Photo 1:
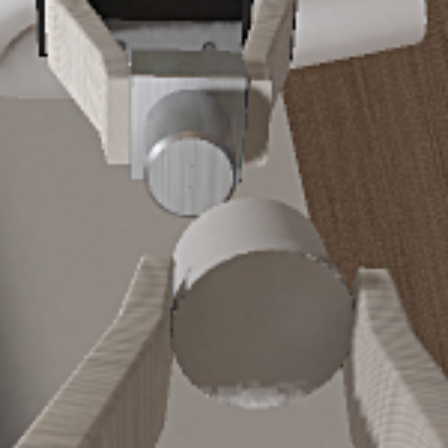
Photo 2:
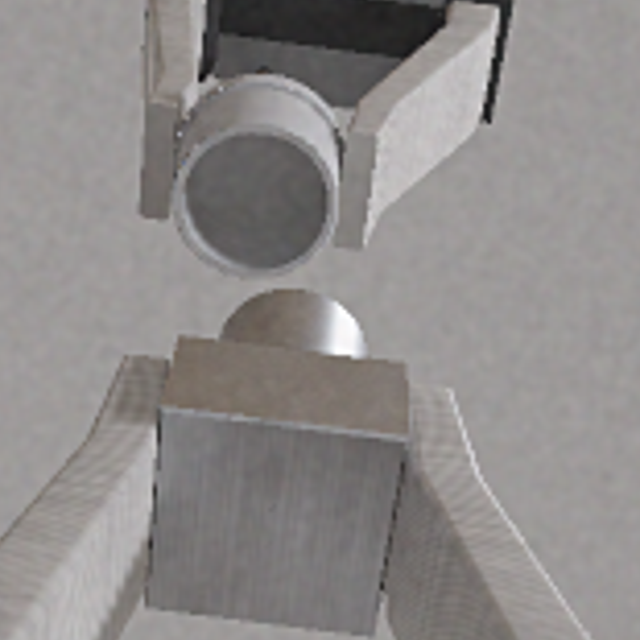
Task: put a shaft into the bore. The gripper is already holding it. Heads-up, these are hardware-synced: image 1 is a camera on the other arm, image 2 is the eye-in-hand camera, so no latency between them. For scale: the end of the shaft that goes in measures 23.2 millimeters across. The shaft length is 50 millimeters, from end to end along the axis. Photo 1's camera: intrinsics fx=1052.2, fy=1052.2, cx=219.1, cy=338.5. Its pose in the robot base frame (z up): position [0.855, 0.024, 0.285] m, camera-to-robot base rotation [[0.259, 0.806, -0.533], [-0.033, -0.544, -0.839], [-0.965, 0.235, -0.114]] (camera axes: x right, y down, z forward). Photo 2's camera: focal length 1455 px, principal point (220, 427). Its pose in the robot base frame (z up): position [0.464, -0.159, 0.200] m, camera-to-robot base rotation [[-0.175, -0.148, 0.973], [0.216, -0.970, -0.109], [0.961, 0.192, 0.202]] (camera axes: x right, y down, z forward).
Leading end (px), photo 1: (191, 178)
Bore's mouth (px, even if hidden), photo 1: (248, 267)
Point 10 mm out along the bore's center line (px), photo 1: (243, 244)
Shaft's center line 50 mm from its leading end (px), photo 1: (185, 102)
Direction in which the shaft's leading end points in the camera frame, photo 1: [0.05, 0.55, -0.83]
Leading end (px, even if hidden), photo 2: (291, 353)
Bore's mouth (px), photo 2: (255, 203)
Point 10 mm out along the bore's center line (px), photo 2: (253, 224)
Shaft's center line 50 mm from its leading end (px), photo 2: (270, 527)
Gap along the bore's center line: 51.7 mm
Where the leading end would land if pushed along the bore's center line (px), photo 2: (295, 225)
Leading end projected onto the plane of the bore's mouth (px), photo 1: (209, 282)
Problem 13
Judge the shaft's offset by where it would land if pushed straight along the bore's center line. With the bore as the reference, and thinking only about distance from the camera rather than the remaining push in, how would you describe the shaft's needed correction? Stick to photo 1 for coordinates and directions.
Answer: Closer to the camera
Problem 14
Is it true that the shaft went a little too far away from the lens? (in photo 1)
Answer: Yes
